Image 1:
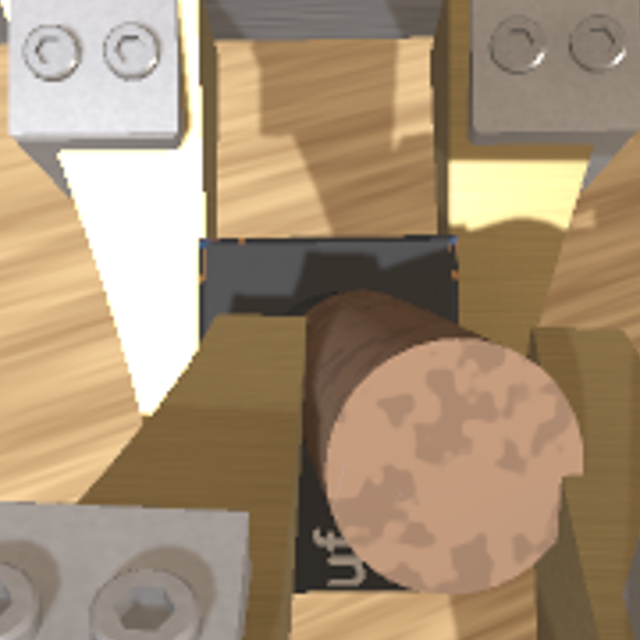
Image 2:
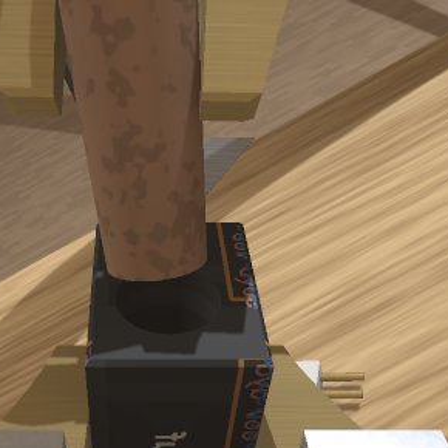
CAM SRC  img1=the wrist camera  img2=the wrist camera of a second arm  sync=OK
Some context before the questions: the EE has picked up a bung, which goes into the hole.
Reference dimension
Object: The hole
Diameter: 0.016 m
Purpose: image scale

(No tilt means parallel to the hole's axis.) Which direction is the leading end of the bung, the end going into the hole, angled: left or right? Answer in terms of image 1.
left

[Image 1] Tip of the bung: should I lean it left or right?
Right.

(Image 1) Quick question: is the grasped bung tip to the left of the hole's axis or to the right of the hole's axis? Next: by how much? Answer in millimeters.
Right, 1.8 mm

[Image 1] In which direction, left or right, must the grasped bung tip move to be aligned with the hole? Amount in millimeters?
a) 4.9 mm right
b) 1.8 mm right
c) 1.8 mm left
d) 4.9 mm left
c

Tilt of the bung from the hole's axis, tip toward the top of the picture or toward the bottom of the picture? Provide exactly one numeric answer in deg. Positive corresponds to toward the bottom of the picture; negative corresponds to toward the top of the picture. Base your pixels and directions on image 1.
-16

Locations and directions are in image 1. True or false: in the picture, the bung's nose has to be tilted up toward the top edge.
False
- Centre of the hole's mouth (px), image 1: (340, 372)
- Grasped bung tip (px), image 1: (360, 367)
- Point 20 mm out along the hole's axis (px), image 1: (342, 341)
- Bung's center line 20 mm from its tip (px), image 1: (397, 406)
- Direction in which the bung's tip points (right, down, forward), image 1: [-0.11, -0.17, 0.98]
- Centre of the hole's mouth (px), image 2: (167, 298)
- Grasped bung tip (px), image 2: (156, 262)
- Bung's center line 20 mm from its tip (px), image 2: (140, 113)
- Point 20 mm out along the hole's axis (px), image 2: (173, 176)
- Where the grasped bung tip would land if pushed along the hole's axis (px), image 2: (155, 296)
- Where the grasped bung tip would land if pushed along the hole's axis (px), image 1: (359, 376)
